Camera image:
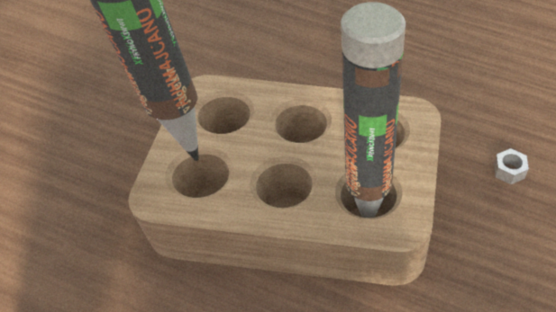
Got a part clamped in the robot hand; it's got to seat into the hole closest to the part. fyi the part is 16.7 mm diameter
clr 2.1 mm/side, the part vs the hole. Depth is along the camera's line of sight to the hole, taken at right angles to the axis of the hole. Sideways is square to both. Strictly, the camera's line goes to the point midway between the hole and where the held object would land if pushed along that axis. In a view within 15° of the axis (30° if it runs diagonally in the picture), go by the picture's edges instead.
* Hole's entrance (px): (199, 172)
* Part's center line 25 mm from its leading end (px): (174, 109)
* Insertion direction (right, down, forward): [-0.04, 0.56, 0.83]
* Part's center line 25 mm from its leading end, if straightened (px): (177, 108)
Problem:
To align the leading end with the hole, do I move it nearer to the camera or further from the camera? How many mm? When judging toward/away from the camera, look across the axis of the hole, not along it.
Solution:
0 mm
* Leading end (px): (196, 159)
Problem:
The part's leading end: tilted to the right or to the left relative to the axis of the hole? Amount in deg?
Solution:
2° right
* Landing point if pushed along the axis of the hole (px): (201, 172)
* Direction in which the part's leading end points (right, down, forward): [0.00, 0.55, 0.84]
